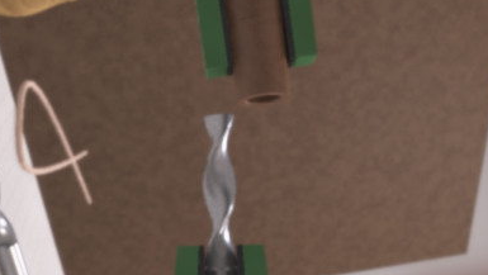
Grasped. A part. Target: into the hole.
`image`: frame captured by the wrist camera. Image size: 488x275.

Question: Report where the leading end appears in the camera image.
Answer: (218, 116)
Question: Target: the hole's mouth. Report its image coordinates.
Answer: (263, 100)
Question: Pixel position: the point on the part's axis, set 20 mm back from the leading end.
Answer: (219, 181)
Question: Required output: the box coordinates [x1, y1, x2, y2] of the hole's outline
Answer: [247, 95, 280, 104]
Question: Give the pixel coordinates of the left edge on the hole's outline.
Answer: (247, 102)
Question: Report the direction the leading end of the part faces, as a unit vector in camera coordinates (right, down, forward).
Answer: [-0.02, -1.00, -0.02]
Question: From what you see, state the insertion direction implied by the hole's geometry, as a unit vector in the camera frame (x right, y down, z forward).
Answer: [-0.12, -0.99, -0.05]
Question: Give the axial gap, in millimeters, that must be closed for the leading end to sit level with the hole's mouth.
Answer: 3.3 mm
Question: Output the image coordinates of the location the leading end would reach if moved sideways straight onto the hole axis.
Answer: (264, 110)
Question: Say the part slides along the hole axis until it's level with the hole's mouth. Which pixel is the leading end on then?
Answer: (217, 105)
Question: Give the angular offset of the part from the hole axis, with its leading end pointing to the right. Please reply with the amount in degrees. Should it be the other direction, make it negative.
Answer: 6
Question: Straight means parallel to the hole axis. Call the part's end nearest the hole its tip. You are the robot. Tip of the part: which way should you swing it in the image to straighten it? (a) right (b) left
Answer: b
